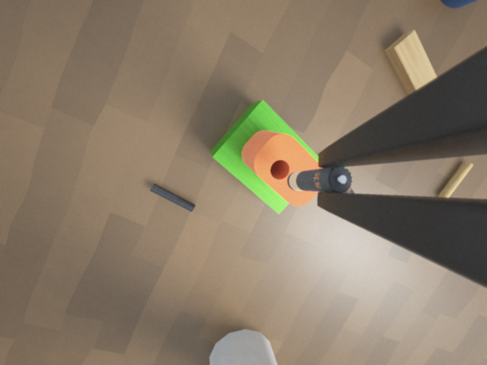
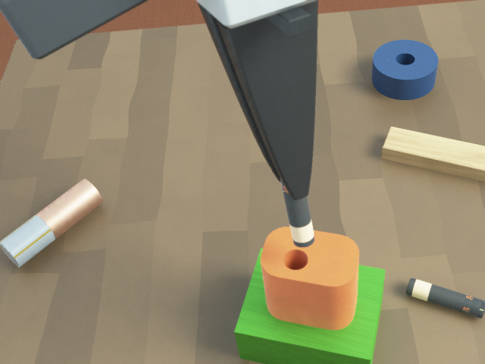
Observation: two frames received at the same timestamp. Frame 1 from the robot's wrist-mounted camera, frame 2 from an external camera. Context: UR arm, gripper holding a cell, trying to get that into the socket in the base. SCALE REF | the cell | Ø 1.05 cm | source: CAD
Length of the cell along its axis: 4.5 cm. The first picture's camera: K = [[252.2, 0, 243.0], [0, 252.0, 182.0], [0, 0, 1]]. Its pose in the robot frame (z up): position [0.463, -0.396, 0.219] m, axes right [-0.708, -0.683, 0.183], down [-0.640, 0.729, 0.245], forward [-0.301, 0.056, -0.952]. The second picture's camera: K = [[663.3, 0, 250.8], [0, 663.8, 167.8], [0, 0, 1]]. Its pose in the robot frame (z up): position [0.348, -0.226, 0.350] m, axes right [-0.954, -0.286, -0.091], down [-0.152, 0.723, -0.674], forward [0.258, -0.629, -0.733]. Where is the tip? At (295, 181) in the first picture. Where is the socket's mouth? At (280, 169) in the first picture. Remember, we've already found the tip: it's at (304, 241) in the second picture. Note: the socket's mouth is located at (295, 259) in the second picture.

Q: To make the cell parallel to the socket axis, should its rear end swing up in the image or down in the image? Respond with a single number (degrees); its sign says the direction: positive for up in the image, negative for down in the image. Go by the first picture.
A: -15

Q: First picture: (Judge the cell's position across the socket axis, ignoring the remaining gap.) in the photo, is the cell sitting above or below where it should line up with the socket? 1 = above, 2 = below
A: 2

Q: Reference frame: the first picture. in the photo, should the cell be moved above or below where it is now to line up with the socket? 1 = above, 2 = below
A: 1
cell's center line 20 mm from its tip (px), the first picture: (312, 180)
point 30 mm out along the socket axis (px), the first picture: (299, 181)
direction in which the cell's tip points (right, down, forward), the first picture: [-0.19, 0.01, 0.98]
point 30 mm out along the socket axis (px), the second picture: (293, 223)
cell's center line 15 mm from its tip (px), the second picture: (299, 216)
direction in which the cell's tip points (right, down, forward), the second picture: [0.19, 0.82, 0.54]
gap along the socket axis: 17.0 mm
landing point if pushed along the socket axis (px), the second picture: (305, 261)
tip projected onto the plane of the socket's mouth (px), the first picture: (285, 174)
